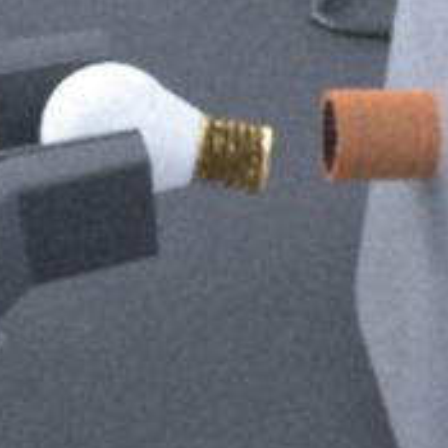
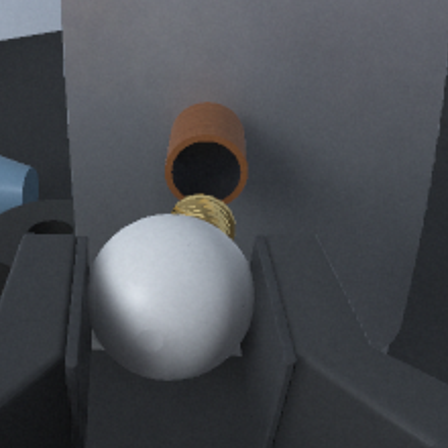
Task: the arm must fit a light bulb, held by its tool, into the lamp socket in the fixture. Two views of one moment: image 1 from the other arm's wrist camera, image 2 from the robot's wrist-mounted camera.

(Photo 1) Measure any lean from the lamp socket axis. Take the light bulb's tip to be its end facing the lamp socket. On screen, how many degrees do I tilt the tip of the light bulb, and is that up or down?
11.0°, up

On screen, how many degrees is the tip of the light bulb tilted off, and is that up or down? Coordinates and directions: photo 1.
11.0°, down

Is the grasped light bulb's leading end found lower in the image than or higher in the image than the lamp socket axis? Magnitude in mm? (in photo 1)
Lower, 4 mm

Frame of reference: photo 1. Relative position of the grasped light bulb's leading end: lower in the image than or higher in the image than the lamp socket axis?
Lower

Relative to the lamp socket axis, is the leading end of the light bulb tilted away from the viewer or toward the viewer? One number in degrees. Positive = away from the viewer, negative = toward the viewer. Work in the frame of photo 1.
-2.8

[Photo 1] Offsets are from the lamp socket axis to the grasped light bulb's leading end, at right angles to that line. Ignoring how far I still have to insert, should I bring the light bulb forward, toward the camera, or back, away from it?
I should bring it forward.
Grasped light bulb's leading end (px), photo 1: (264, 161)
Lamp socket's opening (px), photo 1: (329, 136)
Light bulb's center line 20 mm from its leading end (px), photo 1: (146, 140)
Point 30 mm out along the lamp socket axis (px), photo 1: (149, 139)
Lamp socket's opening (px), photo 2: (206, 172)
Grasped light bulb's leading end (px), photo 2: (202, 225)
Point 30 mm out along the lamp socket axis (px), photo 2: (201, 265)
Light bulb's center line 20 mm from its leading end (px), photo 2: (179, 277)
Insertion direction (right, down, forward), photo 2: [0.12, -0.34, 0.93]
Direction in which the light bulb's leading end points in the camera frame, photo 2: [0.27, -0.21, 0.94]
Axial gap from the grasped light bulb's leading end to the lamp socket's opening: 10 mm
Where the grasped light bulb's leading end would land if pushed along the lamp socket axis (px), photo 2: (204, 196)
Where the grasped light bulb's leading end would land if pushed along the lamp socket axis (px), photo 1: (325, 160)

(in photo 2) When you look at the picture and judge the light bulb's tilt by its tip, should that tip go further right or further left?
The tip should go further left.

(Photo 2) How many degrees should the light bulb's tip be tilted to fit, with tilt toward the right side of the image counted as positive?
-8.4°
